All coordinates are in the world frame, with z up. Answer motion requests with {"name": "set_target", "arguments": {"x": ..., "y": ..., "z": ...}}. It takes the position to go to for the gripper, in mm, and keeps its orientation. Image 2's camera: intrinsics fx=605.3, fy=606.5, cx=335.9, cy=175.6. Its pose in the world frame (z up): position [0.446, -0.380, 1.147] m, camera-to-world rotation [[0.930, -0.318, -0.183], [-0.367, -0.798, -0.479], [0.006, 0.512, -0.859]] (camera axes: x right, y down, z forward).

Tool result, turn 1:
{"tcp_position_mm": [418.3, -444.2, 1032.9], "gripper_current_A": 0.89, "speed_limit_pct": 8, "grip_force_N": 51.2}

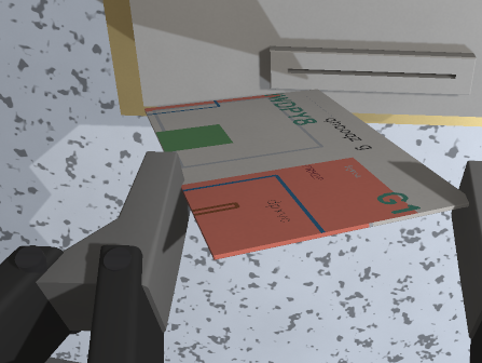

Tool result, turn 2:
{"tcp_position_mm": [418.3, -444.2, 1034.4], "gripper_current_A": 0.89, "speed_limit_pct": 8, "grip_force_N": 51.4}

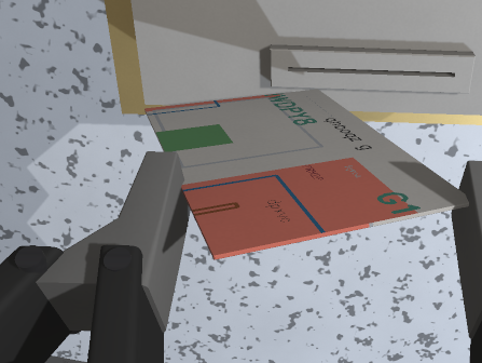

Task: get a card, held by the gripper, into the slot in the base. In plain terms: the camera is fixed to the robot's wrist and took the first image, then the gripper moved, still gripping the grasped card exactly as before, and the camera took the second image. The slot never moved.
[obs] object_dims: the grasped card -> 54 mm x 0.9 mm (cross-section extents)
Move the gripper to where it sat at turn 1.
{"name": "set_target", "arguments": {"x": 418.3, "y": -444.2, "z": 1032.9}}
